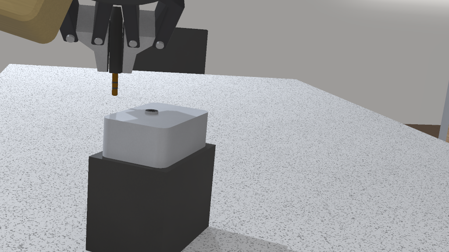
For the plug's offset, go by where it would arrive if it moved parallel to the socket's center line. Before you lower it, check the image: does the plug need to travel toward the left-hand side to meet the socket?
No

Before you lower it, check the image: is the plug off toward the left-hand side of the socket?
Yes

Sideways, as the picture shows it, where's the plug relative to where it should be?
Too far left

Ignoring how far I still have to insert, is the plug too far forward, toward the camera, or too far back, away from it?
It's too far back.
